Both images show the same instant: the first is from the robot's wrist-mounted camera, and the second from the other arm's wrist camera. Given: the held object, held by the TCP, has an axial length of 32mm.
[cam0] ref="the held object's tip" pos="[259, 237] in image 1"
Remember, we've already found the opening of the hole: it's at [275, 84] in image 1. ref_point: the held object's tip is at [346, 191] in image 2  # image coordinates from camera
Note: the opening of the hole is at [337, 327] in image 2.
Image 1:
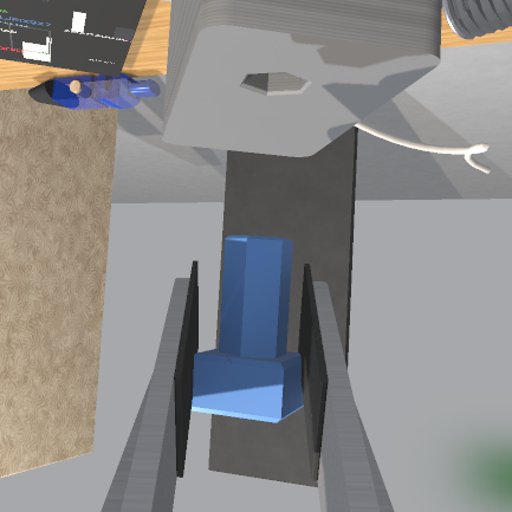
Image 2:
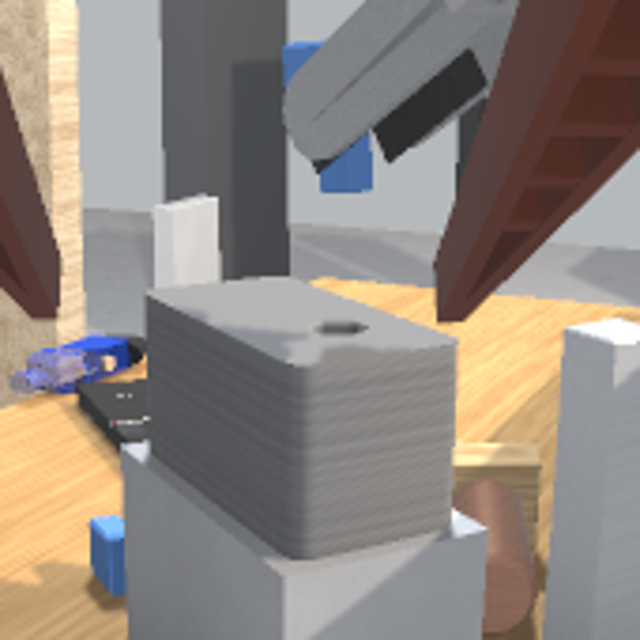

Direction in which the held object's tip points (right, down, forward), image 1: [0.06, -1.00, 0.02]
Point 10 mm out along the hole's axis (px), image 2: [338, 281]
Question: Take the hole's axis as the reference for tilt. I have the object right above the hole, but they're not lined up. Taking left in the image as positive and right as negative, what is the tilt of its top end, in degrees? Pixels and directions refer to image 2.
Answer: 2°
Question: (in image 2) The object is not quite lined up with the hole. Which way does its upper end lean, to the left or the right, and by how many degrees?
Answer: To the left, 2°
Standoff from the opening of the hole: 29.4 mm
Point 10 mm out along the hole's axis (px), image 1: [272, 136]
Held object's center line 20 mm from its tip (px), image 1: [253, 345]
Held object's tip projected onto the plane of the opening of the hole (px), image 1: [268, 82]
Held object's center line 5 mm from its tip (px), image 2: [345, 167]
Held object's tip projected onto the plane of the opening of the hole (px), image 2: [345, 327]
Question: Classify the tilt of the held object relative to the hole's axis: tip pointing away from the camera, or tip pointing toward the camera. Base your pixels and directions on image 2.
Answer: Toward
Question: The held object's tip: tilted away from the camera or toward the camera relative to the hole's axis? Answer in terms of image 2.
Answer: Toward
